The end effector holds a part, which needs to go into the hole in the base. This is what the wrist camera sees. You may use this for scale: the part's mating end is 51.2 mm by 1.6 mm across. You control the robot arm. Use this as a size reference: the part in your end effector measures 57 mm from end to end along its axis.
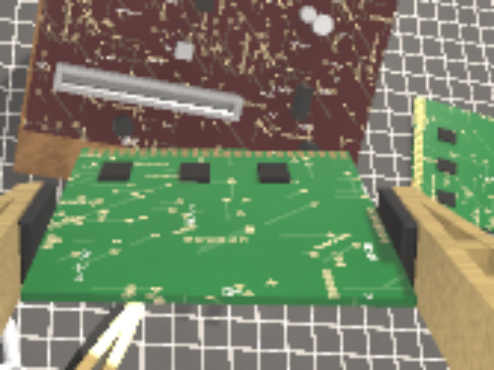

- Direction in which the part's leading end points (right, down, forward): [0.04, -0.35, 0.94]
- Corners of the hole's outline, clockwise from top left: (64,74), (234,105), (232,112), (62,83)

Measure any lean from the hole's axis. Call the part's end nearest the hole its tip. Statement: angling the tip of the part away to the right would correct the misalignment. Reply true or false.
false

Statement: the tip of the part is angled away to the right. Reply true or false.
true
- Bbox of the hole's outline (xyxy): [62, 74, 234, 112]

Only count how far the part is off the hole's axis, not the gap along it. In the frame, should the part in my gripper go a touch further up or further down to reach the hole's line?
down

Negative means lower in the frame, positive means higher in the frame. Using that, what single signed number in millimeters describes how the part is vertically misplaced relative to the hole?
+4.2 mm
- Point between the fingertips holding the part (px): (215,217)
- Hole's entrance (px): (150,94)
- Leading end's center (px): (214,153)

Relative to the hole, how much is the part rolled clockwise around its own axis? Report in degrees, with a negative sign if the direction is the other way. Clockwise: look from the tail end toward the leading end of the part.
-12

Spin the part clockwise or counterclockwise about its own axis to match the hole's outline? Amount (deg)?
Clockwise, 12°
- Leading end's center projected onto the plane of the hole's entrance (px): (159,80)
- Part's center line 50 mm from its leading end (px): (216,274)

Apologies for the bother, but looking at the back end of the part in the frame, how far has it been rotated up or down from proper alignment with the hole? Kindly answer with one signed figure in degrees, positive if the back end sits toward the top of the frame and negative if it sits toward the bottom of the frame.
-5°
